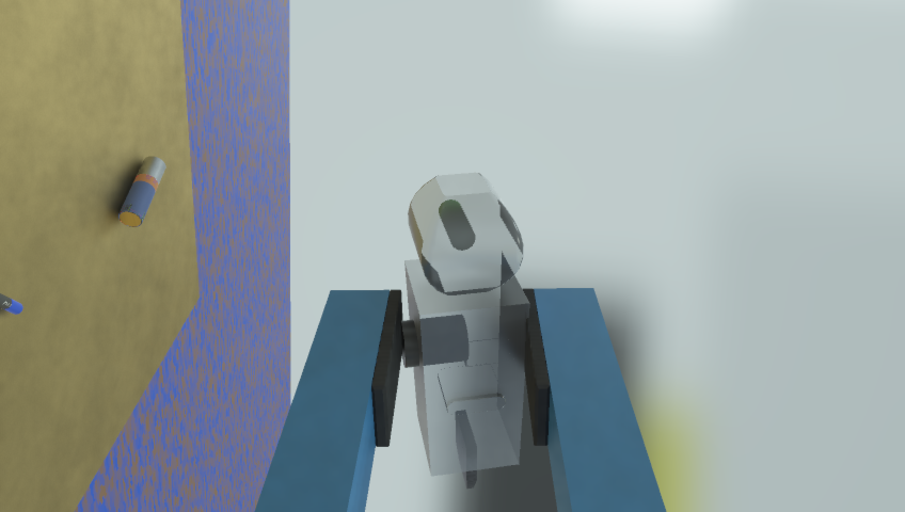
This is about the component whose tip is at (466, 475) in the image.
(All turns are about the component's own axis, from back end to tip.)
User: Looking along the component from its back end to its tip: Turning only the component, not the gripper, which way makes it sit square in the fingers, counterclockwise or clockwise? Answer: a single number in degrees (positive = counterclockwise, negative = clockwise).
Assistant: -11
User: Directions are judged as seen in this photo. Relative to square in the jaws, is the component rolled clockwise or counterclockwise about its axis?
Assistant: counterclockwise
